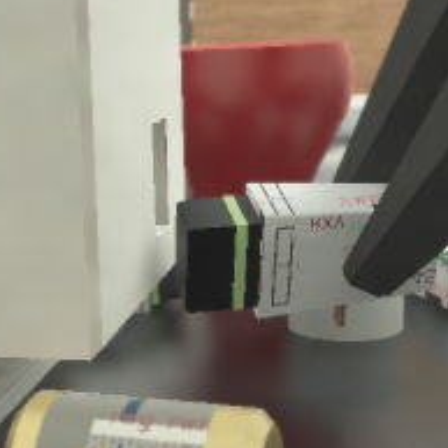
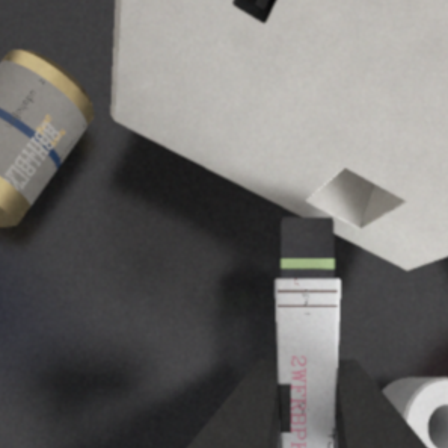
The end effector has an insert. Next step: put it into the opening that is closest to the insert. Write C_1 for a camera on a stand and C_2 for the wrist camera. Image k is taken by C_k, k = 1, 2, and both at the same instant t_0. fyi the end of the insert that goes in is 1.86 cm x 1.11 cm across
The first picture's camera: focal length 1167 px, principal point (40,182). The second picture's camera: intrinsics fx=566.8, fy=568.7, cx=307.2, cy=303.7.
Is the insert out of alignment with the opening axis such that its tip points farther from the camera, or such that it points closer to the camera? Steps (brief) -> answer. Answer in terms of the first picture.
If it were straight, the insert would be seen about 80° from end-on
It's seen about 100° from end-on
Its tail end leans 100 - 80 = 20° farther from the camera, so its tip points closer to the camera
Answer: closer

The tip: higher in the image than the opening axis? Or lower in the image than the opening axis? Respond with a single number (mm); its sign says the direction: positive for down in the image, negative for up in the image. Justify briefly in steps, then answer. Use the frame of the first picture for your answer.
Tip at (180,257), opening at (160,177)
Gap along the axis ≈ 3.9 mm
Pushed straight in, it lands at (160,256)
Its miss has a component of 79.9 px down in the image
Scale that way ≈ 5.19 px/mm
Offset = 79.9 / 5.19 = 15.4 mm
Answer: 15.4

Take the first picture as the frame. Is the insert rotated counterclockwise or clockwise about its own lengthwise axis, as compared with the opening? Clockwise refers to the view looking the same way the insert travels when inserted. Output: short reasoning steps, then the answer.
Across its tip, its midline runs from (179,295) to (181,217)
Matched to the opening, that would run from (183,302) to (178,211)
So it's rolled about 20° counterclockwise
Answer: counterclockwise

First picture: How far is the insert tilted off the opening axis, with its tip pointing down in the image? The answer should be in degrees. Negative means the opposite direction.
5

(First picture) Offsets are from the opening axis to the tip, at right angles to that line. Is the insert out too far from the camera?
No

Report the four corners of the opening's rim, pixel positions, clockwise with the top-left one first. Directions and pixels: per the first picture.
(152,125), (165,119), (169,224), (156,237)

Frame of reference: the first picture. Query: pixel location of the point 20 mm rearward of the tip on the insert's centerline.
(283,248)

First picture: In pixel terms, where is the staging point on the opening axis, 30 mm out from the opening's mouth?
(320,175)

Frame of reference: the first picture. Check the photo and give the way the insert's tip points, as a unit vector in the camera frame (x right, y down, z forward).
[-0.99, 0.08, -0.07]

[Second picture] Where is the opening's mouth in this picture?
(352,201)

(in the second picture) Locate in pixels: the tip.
(307,229)

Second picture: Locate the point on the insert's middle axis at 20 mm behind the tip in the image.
(307,315)

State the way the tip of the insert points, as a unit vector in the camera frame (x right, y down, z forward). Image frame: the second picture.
[0.00, -0.99, 0.15]

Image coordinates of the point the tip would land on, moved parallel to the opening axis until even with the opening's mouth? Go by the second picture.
(313,214)

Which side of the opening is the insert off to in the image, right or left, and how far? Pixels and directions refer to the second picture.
Left, 7.0 mm

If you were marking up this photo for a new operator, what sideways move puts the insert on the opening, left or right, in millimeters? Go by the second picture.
Right, 7.0 mm
